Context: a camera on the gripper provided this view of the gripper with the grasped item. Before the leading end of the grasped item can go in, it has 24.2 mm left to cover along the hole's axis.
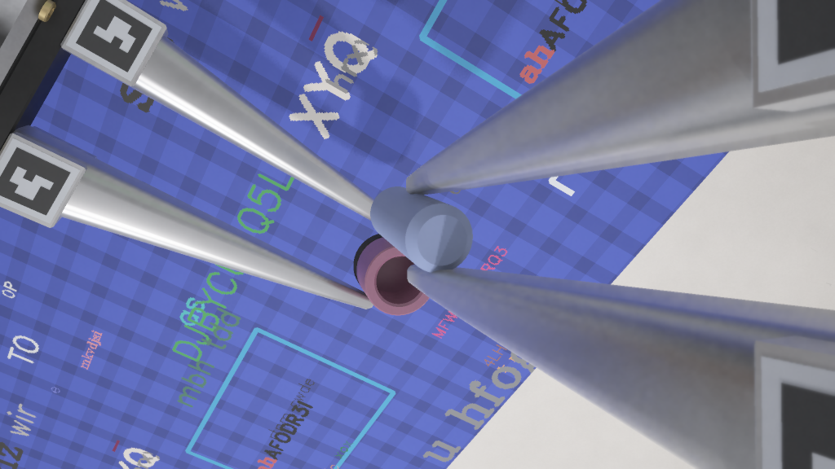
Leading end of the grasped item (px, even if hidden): (395, 212)
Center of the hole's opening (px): (400, 280)
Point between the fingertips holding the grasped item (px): (418, 229)
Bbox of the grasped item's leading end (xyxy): [376, 193, 413, 231]
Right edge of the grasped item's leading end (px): (413, 211)
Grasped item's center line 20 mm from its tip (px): (415, 224)
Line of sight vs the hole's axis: 20°
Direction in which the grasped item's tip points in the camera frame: [-0.26, -0.17, 0.95]
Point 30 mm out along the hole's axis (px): (428, 309)
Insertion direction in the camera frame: [-0.26, -0.17, 0.95]
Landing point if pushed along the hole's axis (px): (376, 201)
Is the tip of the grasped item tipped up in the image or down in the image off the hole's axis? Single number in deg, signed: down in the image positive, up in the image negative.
0
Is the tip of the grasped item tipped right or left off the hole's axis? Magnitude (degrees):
0°
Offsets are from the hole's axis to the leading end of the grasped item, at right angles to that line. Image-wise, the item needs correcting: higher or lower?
Lower
